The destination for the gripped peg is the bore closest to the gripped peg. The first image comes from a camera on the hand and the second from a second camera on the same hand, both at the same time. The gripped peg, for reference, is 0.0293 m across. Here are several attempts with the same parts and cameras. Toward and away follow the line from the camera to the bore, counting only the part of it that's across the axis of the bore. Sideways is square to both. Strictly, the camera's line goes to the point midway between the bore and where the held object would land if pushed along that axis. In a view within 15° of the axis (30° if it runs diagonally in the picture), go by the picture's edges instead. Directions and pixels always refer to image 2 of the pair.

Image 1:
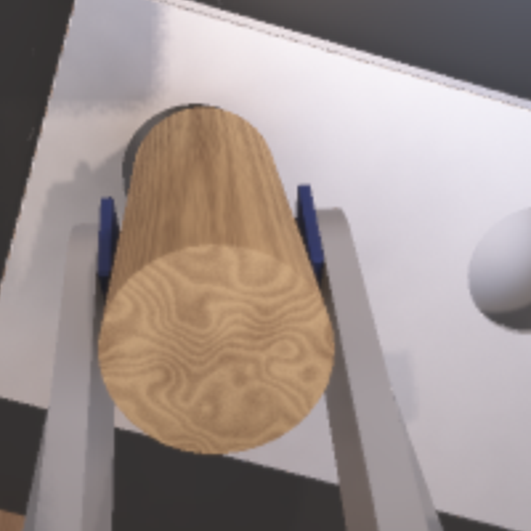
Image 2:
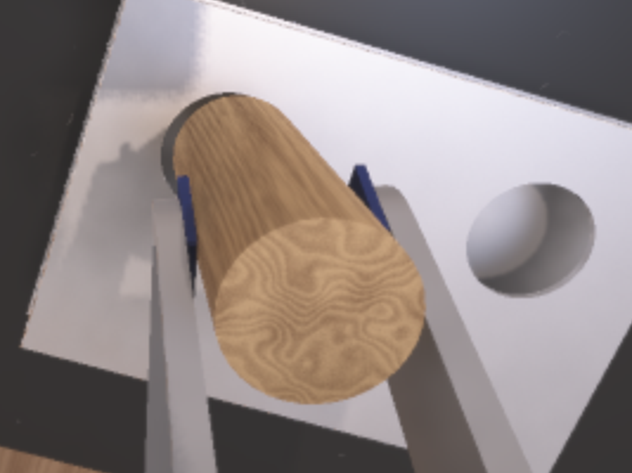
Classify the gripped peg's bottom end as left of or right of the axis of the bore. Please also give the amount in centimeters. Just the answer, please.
0.21 cm right
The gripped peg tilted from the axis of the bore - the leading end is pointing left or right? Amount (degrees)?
0°
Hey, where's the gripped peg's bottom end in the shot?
(236, 156)

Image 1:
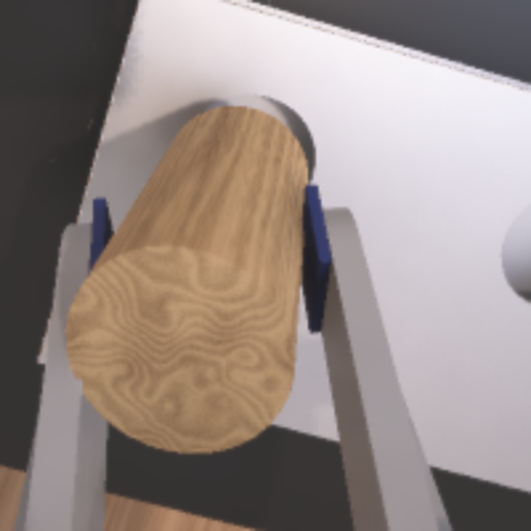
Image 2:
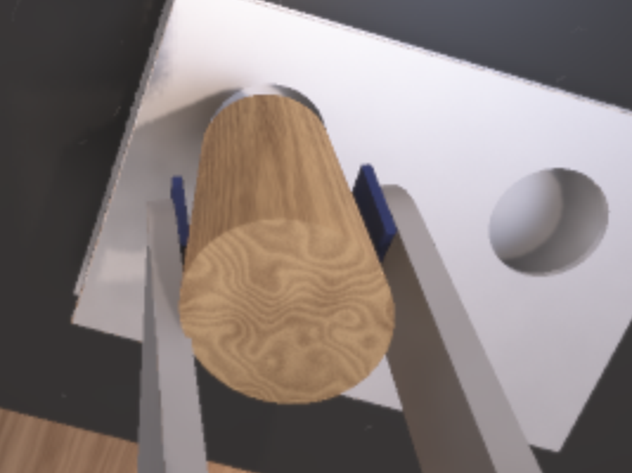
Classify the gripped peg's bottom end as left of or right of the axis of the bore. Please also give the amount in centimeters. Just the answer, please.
0.38 cm left
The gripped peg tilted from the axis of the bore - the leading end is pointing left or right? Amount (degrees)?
10° right
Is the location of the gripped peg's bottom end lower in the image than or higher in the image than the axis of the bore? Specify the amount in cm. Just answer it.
0.24 cm higher
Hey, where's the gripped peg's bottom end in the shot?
(265, 155)

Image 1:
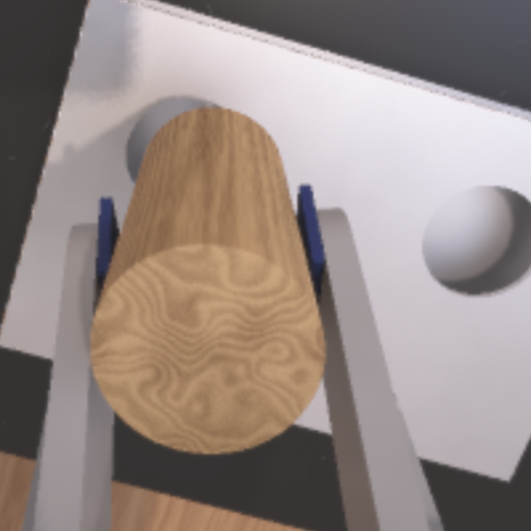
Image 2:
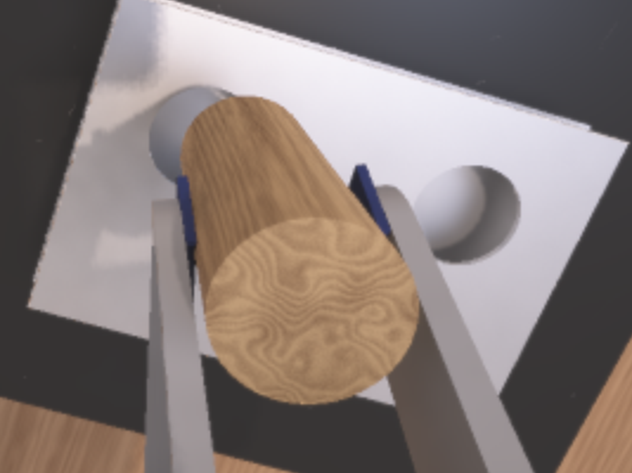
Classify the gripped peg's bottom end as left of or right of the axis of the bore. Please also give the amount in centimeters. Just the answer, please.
0.72 cm right
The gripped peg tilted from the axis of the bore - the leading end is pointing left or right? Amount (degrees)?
2° right
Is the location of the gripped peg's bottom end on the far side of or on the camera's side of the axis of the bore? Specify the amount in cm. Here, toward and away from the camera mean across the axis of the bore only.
0.34 cm to the camera's side
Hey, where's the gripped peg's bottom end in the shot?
(243, 156)

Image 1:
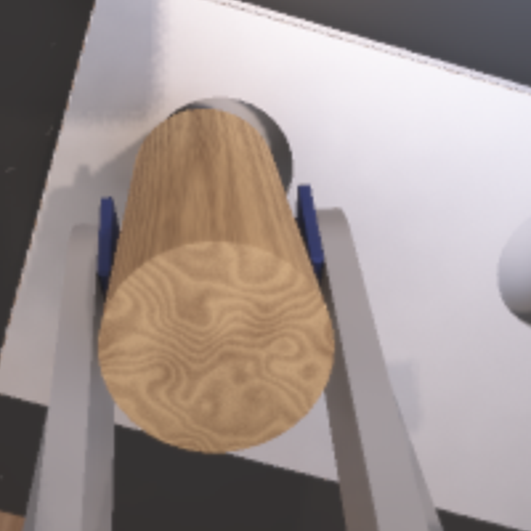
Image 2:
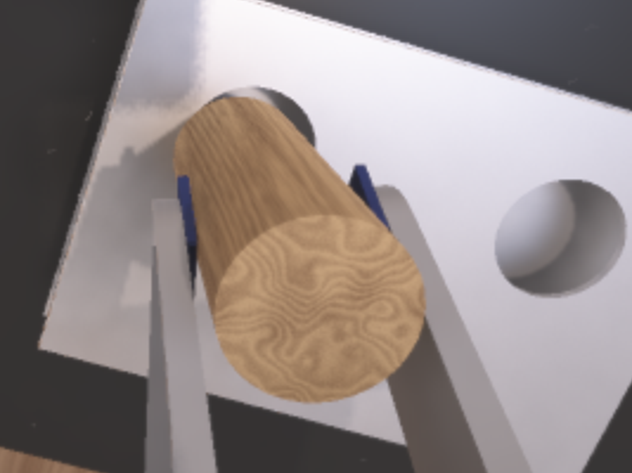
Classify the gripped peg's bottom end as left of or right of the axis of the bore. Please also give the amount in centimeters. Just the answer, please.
0.33 cm left
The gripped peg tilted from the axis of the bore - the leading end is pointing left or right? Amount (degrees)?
0°
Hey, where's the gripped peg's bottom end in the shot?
(236, 157)

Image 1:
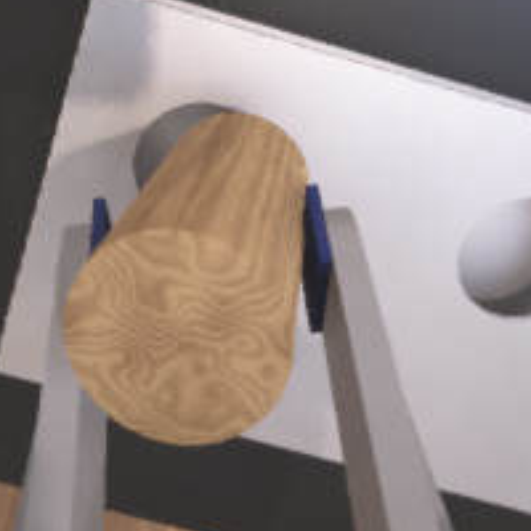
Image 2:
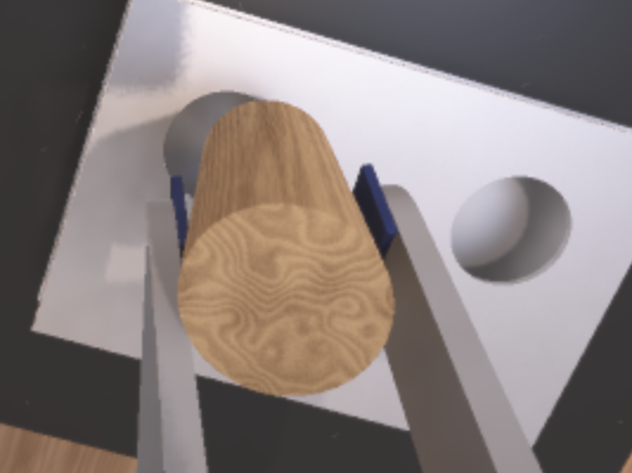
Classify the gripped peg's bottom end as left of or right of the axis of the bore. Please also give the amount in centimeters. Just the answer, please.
0.74 cm right
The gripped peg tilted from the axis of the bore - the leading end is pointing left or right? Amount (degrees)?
8° right
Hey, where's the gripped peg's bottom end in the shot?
(266, 161)
